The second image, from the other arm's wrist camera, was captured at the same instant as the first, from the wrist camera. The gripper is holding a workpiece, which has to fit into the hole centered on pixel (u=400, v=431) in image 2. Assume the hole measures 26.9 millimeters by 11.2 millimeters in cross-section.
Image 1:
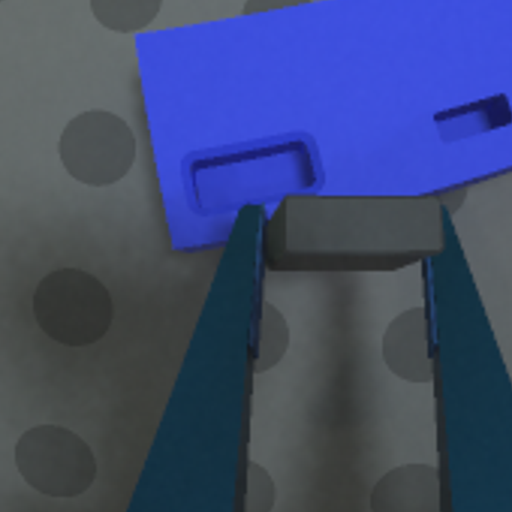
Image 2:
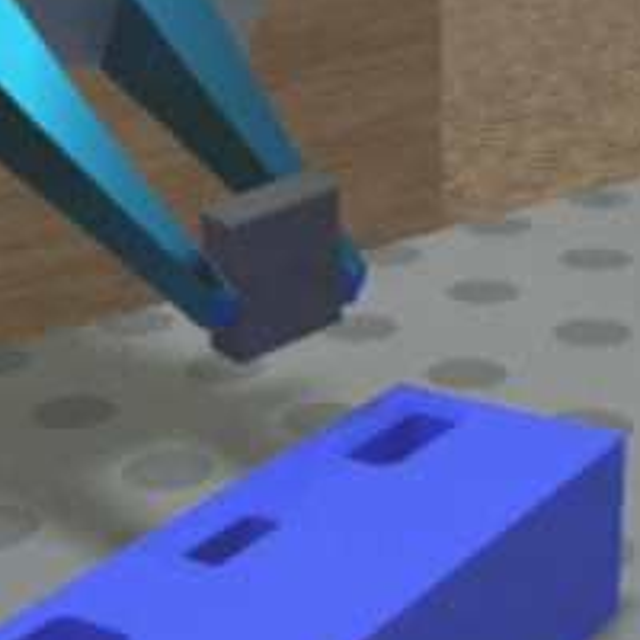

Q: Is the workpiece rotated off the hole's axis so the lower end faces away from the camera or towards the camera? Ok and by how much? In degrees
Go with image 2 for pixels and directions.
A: 7° away

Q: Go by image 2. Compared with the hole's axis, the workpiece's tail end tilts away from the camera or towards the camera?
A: Towards

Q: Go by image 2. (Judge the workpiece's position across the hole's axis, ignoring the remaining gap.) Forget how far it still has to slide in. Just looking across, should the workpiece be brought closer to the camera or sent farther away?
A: closer

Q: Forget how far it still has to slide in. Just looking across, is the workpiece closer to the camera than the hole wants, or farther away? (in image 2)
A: farther away

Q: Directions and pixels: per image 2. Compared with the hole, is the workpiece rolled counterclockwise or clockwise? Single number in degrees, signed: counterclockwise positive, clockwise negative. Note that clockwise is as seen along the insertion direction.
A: -15
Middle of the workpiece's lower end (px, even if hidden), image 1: [332, 247]
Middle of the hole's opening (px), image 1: [252, 173]
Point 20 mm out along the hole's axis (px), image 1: [252, 160]
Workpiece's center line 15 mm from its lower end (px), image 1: [348, 236]
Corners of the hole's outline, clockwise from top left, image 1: [187, 160], [306, 137], [318, 184], [197, 208]
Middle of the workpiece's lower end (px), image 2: [277, 335]
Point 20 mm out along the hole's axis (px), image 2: [399, 333]
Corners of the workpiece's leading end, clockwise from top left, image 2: [211, 349], [311, 307], [341, 322], [240, 365]
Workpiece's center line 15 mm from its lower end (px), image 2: [273, 263]
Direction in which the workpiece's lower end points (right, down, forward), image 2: [0.03, 0.84, 0.54]
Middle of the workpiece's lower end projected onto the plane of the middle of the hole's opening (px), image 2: [282, 429]
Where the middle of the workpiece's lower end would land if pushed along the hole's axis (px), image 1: [323, 249]
